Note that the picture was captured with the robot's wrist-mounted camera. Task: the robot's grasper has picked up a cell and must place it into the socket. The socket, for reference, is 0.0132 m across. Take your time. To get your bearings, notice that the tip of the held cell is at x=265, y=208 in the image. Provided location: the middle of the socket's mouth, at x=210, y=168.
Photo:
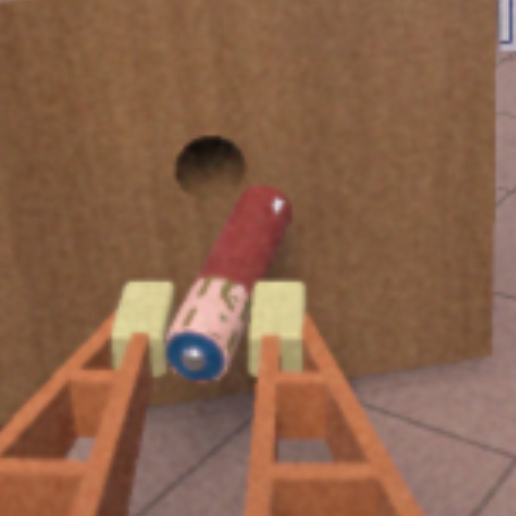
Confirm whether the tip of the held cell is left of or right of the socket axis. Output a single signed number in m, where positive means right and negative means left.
0.008

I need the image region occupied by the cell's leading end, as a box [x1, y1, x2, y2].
[238, 184, 291, 231]

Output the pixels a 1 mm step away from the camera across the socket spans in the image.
5.0

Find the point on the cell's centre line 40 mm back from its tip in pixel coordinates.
x=202, y=340

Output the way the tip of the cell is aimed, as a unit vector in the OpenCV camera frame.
[0.21, -0.56, 0.80]

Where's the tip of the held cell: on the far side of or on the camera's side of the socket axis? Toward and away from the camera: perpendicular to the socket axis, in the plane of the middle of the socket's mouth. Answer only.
far side

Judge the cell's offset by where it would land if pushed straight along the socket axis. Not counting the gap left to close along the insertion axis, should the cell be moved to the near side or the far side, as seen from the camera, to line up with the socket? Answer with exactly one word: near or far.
near

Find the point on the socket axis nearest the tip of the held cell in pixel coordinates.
x=211, y=175

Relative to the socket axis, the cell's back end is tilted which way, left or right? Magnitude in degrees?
left, 22°

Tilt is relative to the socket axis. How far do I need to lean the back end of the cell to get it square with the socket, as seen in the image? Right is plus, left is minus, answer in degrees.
22°

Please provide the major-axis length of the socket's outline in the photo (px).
72 px

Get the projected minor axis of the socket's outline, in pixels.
65 px

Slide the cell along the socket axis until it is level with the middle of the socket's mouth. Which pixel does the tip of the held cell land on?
x=263, y=201

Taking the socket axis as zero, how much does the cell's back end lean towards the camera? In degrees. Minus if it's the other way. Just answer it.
-2

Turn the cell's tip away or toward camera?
away

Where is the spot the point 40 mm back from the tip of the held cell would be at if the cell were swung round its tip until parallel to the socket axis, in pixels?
x=296, y=321
